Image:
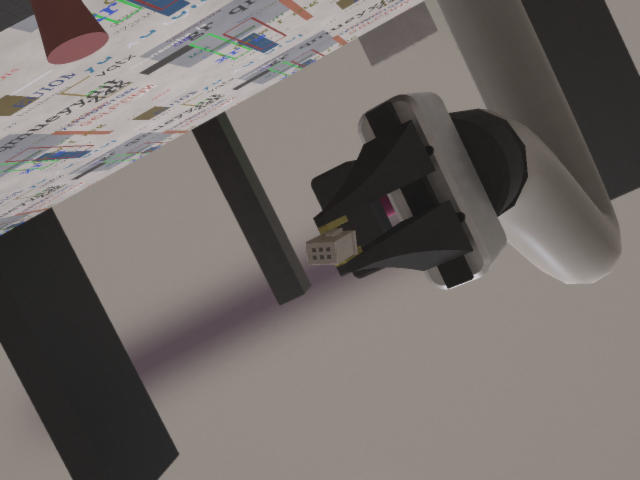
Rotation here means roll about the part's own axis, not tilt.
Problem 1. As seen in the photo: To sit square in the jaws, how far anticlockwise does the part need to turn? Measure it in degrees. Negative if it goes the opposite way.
20
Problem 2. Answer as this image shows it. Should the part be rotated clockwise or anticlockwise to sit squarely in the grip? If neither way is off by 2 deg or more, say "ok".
Anticlockwise
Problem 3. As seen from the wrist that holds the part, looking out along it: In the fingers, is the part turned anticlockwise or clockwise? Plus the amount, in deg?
Anticlockwise, 20 deg
